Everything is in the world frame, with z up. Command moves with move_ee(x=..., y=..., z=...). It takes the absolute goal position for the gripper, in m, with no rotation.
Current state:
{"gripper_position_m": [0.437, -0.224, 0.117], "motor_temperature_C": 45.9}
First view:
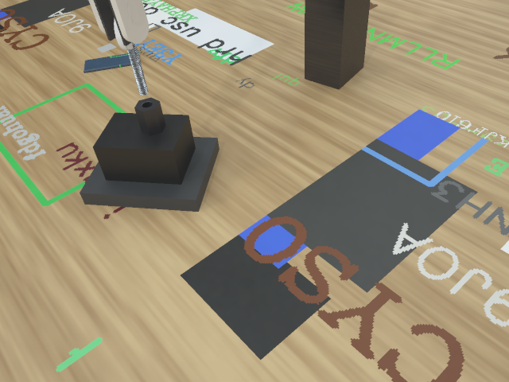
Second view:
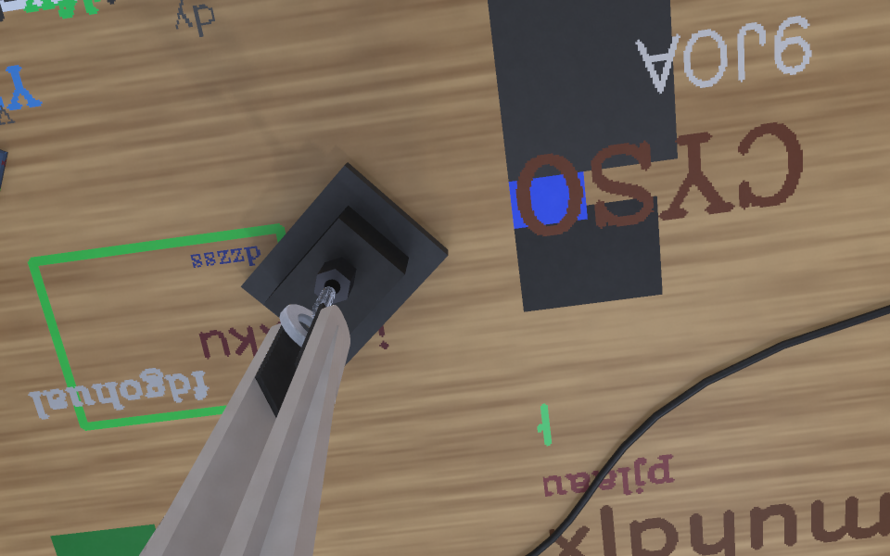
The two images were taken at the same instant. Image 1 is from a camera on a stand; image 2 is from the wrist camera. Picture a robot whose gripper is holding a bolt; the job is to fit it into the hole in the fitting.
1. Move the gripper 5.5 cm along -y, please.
move_ee(x=0.437, y=-0.279, z=0.117)

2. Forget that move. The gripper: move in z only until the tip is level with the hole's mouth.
move_ee(x=0.437, y=-0.224, z=0.111)

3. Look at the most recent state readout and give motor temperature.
45.9 C
